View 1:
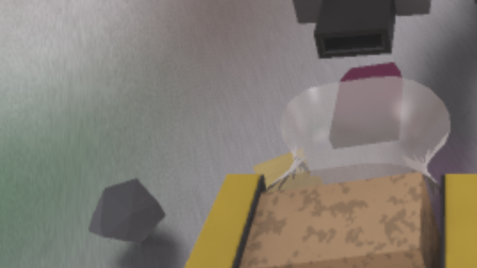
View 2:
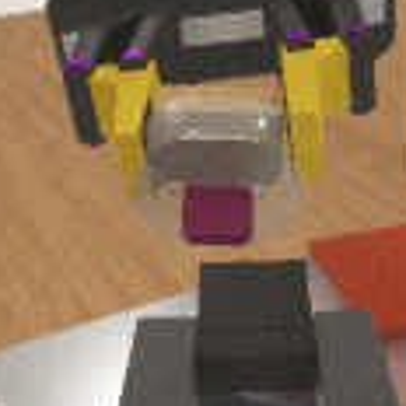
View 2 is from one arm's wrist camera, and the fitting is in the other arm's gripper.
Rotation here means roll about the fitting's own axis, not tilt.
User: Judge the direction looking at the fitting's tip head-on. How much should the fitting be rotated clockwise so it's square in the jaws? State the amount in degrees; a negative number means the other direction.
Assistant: -10

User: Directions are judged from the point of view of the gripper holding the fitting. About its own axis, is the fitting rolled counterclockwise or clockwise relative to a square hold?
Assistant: Counterclockwise

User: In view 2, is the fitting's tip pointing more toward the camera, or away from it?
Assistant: Toward
